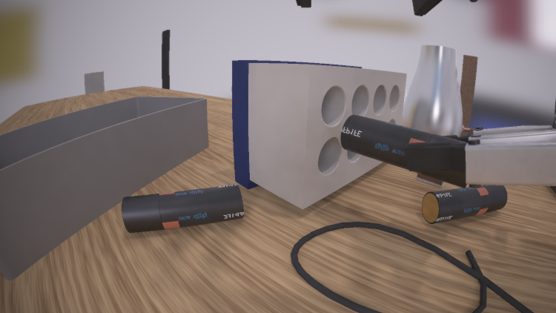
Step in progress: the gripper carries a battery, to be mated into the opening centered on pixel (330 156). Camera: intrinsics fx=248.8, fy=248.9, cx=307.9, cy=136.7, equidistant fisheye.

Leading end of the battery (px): (350, 132)
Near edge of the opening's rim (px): (320, 154)
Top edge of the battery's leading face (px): (355, 114)
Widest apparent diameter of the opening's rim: 38 px
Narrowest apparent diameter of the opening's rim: 20 px
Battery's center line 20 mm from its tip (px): (381, 140)
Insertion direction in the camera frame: [-0.75, -0.22, 0.63]
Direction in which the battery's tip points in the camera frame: [-0.75, -0.24, 0.62]
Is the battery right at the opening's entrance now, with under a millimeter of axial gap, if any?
No
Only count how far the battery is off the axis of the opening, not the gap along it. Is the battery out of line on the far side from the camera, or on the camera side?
On the camera side, 5 mm.
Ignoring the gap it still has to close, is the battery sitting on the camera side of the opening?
Yes
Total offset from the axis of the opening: 18 mm
